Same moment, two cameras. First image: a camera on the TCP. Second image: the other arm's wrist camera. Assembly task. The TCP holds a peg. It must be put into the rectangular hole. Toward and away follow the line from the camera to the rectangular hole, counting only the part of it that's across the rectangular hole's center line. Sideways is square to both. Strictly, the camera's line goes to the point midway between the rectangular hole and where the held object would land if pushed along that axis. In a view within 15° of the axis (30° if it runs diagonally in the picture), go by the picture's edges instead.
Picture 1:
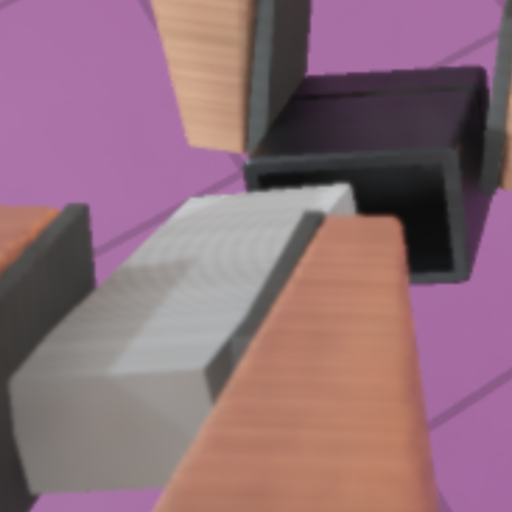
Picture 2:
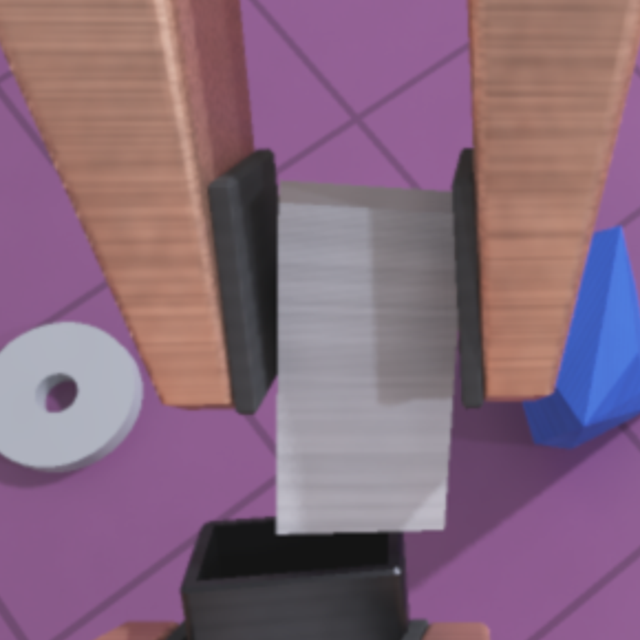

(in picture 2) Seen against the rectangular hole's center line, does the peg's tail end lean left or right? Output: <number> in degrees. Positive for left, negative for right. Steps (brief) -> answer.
Leading end at (359, 509)
30 mm back along its center line: (370, 207)
If it were straight, that would be at (333, 205)
The difference has a component of 36.3 px right
At about 11.61 px/mm, that's 36.3 / 11.61 = 3.1 mm
Its tail end leans asin(3.1 / 30) = 6° that way, so its leading end points left
So: -6

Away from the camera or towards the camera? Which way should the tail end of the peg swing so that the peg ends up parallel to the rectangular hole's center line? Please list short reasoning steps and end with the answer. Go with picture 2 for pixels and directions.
Leading end at (359, 509)
30 mm back along its center line: (370, 207)
If it were straight, that would be at (333, 205)
The difference has a component of 2.2 px towards the camera
At about 2.29 px/mm, that's 2.2 / 2.29 = 1.0 mm
Its tail end leans asin(1.0 / 30) = 2° that way, so its leading end points away from the camera
So: Away

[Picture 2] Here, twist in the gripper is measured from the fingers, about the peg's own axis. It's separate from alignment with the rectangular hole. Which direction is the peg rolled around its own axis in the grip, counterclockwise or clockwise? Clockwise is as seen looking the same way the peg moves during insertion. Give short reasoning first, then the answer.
Across its leading end, its midline runs from (277, 510) to (438, 507)
Square in the fingers, that would run from (278, 504) to (438, 513)
So it's rolled about 10° counterclockwise
So: Counterclockwise

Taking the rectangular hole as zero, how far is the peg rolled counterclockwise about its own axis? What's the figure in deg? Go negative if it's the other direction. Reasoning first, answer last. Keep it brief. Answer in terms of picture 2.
Across its leading end, its midline runs from (277, 510) to (438, 507)
Matched to the rectangular hole, that would run from (277, 507) to (438, 510)
So it's rolled about 4° counterclockwise
So: +4

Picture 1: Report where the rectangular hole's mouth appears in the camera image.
(356, 223)

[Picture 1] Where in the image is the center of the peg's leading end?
(279, 237)

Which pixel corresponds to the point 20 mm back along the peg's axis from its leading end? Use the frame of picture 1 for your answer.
(183, 351)

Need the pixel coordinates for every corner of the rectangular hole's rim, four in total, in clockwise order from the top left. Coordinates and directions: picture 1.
(256, 173), (442, 163), (455, 271), (273, 281)

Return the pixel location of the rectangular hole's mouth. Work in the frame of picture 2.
(298, 544)

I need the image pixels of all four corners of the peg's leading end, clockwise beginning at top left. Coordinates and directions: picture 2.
(278, 489), (433, 487), (443, 529), (276, 533)

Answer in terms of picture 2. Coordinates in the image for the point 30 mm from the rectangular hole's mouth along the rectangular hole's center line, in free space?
(265, 247)

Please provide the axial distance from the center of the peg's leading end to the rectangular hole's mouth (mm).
3.7

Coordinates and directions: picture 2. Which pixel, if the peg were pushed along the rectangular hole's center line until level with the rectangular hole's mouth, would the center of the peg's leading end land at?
(362, 542)

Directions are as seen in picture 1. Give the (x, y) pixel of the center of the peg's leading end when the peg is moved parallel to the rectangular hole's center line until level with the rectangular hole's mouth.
(290, 218)
